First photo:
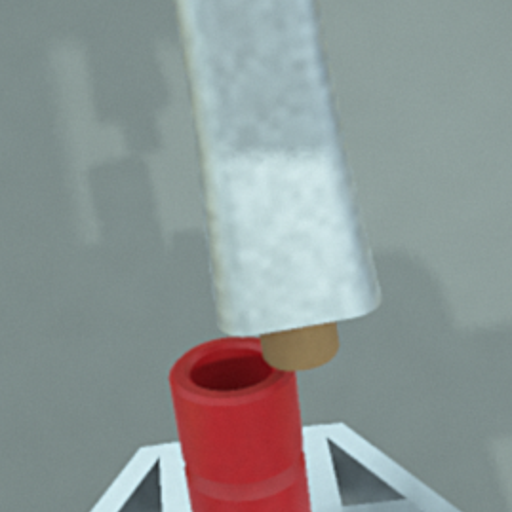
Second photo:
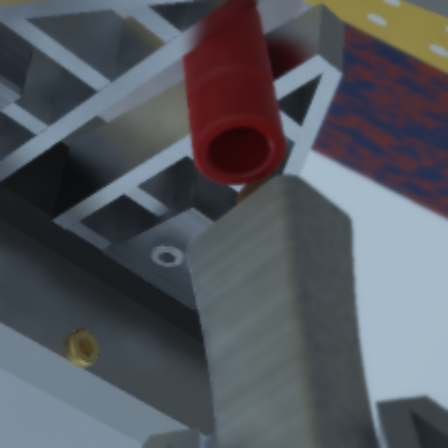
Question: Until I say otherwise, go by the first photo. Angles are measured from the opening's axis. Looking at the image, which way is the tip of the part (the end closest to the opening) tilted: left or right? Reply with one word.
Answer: right

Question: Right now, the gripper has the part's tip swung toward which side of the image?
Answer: Right

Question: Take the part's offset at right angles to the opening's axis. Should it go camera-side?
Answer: No.

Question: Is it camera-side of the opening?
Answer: Yes.

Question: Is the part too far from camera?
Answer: No

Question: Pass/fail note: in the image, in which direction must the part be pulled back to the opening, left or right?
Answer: Left

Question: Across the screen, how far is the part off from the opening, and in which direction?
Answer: 5.2 mm to the right

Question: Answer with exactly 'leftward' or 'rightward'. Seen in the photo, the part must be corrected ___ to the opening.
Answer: leftward
